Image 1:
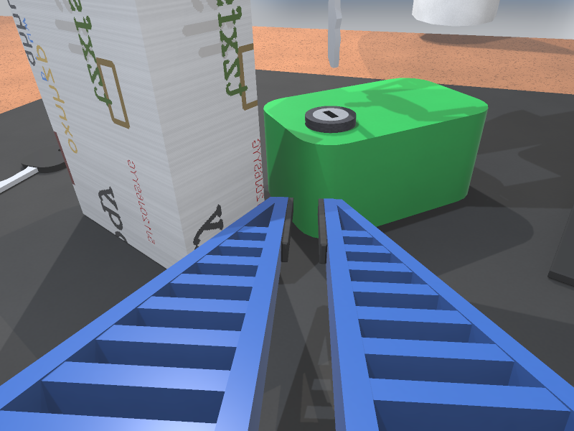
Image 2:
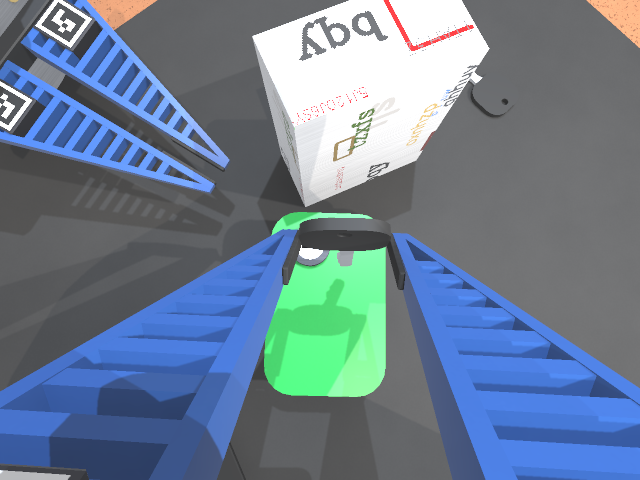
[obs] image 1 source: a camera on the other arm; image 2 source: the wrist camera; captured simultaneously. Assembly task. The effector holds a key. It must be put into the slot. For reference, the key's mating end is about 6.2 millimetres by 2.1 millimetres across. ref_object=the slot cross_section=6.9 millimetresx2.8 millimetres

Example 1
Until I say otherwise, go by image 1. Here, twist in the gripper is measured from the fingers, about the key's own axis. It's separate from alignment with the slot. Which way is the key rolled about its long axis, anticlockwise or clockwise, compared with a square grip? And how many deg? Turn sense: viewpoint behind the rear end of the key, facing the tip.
2° anticlockwise
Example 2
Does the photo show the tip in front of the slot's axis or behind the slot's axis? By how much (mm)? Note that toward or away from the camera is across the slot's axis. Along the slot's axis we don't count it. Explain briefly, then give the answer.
Tip at x=334, y=66, slot at x=330, y=114
Gap along the axis ≈ 11.5 mm
Pushed straight in, it lands at x=333, y=98
Its miss has a component of 15.6 px away from the viewer
Scale that way ≈ 0.95 px/mm
Offset = 15.6 / 0.95 = 16.4 mm
Answer: 16.4 mm behind
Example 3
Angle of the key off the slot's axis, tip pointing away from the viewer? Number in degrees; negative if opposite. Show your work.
If it were straight, the key would be seen about 76° from end-on
It's seen about 72° from end-on
Its rear end leans 76 - 72 = 4° toward the viewer, so its tip points away from the viewer
Answer: 4
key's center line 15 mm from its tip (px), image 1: x=335, y=21
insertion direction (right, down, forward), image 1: [0.03, 0.83, 0.55]
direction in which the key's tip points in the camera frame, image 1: [0.05, 0.79, 0.61]
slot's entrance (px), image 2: x=310, y=245
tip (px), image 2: x=343, y=264
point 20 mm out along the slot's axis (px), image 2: x=308, y=236
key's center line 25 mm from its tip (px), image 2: x=344, y=251
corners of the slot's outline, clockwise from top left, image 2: x=302, y=241, x=318, y=242, x=318, y=248, x=301, y=248
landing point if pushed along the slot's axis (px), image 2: x=341, y=267
